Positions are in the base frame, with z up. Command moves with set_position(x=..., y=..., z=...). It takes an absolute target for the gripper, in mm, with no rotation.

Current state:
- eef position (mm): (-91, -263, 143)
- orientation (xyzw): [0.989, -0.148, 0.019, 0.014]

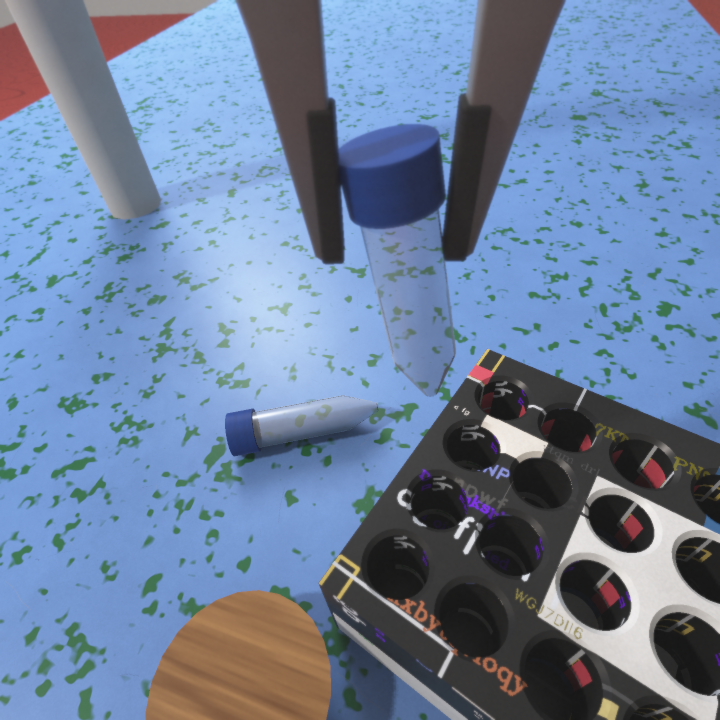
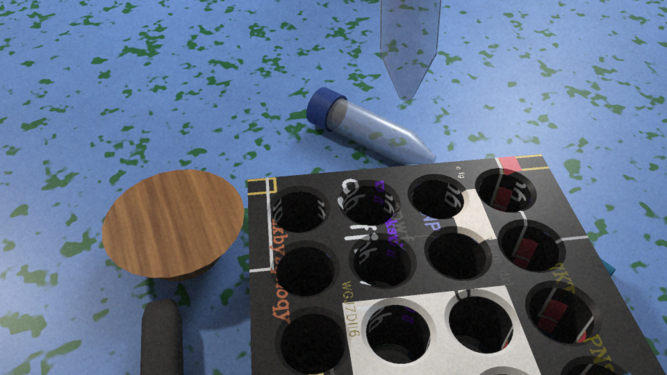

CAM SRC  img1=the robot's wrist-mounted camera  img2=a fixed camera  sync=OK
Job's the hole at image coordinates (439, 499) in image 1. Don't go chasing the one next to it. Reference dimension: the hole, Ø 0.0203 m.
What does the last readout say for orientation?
[0.989, -0.148, 0.019, 0.014]
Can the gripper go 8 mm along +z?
set_position(x=-91, y=-263, z=151)
